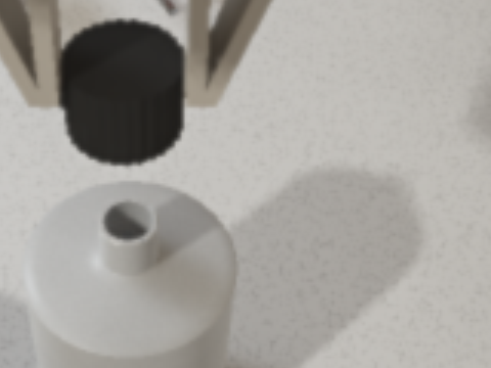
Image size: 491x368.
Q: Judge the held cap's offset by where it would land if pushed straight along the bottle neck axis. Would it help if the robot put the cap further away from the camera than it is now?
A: Yes
